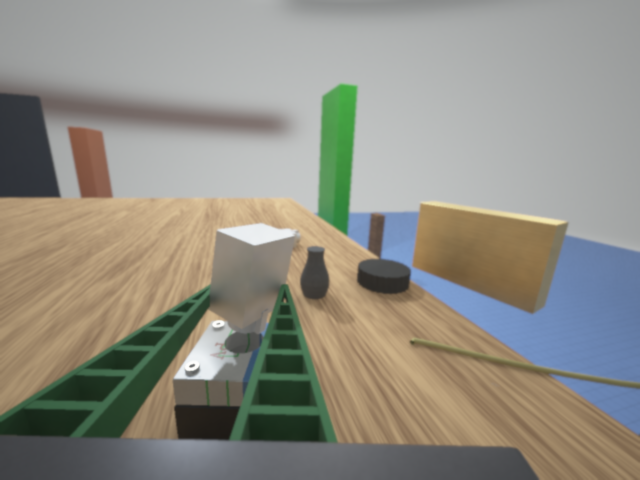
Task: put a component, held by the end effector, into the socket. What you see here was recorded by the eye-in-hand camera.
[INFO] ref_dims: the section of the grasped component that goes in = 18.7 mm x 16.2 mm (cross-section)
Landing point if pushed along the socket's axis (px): (245, 338)

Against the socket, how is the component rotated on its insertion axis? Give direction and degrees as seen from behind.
Clockwise 28.4°

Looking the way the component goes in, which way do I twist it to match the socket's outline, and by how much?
Counterclockwise, 28.4°
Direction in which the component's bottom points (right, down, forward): [-0.20, 0.94, 0.26]
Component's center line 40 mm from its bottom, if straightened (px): (241, 242)
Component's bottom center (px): (244, 323)
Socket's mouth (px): (244, 340)
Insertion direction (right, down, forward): [-0.04, 0.96, 0.27]
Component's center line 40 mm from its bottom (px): (256, 244)

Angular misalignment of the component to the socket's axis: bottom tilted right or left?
Left

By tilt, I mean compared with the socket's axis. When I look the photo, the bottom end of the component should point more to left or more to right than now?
right
